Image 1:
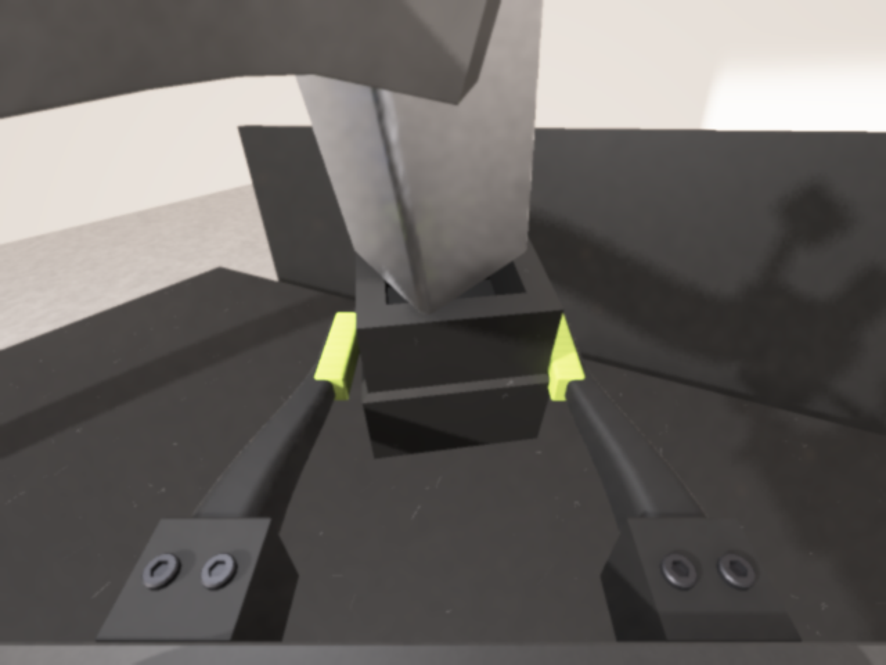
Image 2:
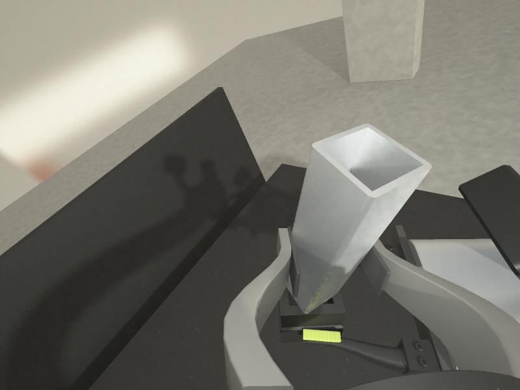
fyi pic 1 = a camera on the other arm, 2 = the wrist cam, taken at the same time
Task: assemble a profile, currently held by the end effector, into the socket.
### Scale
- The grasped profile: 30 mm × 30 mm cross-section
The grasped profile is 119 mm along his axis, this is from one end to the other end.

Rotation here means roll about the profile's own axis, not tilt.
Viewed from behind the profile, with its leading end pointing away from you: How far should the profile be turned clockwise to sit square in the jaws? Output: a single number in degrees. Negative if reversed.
29.9
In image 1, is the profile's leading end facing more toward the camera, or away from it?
away
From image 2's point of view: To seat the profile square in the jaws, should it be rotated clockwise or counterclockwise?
clockwise
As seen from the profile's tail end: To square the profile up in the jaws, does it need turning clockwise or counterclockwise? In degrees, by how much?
clockwise, 29.9°
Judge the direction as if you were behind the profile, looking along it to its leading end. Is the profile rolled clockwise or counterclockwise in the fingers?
counterclockwise
